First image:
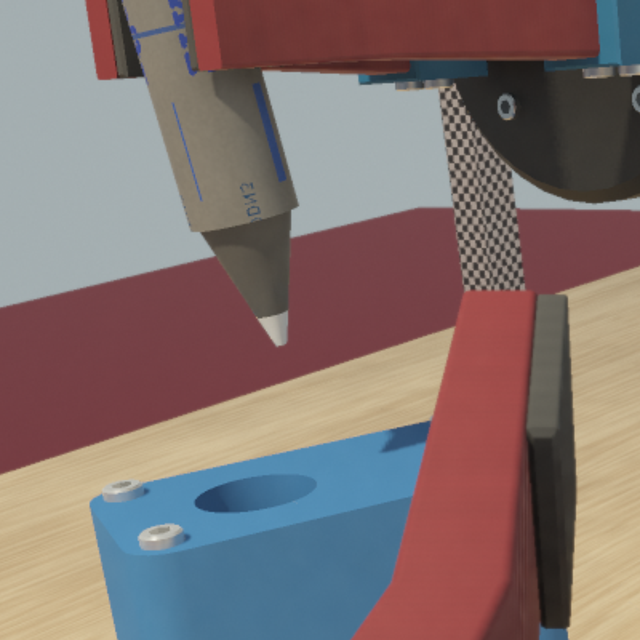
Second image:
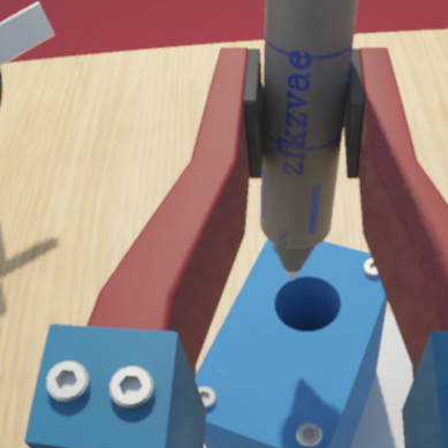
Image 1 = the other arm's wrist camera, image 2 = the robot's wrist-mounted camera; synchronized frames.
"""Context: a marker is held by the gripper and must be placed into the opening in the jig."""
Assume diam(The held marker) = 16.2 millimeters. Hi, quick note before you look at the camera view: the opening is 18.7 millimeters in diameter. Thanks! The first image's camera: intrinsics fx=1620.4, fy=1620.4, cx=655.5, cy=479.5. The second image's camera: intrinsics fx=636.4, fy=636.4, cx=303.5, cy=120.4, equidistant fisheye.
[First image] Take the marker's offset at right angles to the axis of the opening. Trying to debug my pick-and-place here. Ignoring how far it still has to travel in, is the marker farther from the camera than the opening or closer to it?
Farther

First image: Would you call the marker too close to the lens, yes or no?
No

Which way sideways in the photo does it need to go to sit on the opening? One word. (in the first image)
left

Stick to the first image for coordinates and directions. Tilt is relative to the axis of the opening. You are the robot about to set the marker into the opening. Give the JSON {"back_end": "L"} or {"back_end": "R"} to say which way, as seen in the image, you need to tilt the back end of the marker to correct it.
{"back_end": "R"}
